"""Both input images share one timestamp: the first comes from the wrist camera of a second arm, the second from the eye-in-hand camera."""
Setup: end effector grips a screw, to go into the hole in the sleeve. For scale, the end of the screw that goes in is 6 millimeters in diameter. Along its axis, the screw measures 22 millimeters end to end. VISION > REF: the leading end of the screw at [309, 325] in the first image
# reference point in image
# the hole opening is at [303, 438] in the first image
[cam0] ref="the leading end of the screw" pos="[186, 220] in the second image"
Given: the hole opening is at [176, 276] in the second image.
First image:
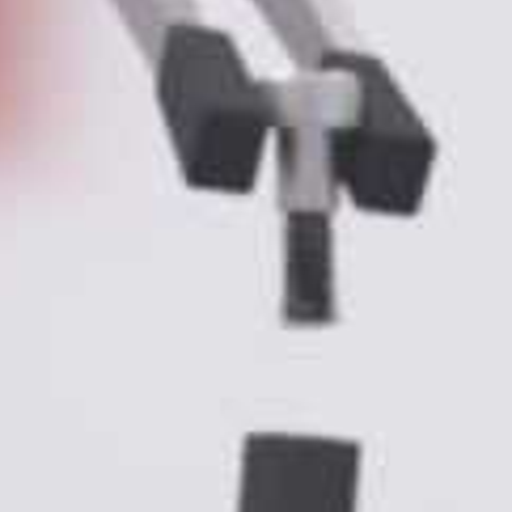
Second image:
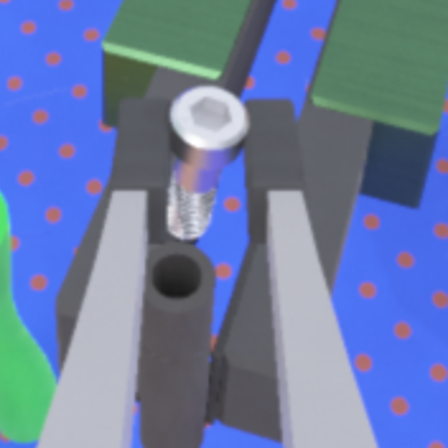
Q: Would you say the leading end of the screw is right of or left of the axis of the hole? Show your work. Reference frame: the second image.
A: Tip at [186, 220], hole at [176, 276]
Gap along the axis ≈ 10.0 mm
Pushed straight in, it lands at [184, 261]
Its miss has a component of 7.3 px right
Scale that way ≈ 7.45 px/mm
Offset = 7.3 / 7.45 = 1.0 mm
=> Right

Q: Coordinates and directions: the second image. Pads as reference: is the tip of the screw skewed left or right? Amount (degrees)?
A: Left, 8°

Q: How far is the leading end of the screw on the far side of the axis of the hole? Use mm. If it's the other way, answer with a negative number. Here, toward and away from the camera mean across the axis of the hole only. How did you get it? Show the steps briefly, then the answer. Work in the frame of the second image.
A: The second image: tip at [186, 220], hole at [176, 276]
The first image: tip at [309, 325], hole at [303, 438]
Let g be the gap along the axis, d the offset away from the second image's camera, and s the offset to the right in the second image
s ≈ 1.0 mm
In the second image it looks 7.0 mm out along the axis: 0.51 g + 0.86 d = 7.0
In the first image it looks 9.8 mm out along the axis: 1.0 g - 0.08 d - 0.02 s = 9.8
Solving: g = 10.0 mm, d = 2.2 mm
=> +2.2

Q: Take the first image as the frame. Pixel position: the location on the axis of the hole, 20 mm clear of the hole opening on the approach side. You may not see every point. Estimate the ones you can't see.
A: [322, 215]

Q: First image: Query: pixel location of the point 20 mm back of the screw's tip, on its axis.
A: [306, 99]

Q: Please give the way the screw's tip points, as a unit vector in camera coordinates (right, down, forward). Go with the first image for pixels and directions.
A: [0.01, 1.00, -0.04]

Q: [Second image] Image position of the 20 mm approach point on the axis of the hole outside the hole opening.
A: [179, 191]

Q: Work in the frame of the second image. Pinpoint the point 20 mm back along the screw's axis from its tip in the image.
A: [208, 125]

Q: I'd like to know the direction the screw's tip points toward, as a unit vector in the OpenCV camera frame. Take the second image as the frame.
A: [-0.14, 0.72, 0.68]

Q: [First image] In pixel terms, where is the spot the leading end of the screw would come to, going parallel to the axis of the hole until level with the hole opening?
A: [299, 440]

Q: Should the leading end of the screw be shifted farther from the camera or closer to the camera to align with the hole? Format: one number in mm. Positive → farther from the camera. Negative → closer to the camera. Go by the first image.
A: +2.5
